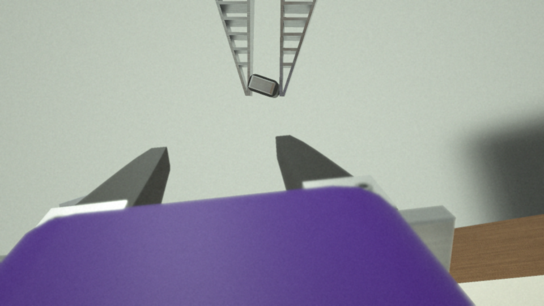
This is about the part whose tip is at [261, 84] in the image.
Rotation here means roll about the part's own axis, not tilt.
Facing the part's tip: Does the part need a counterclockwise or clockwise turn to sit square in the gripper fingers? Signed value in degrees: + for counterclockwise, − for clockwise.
18
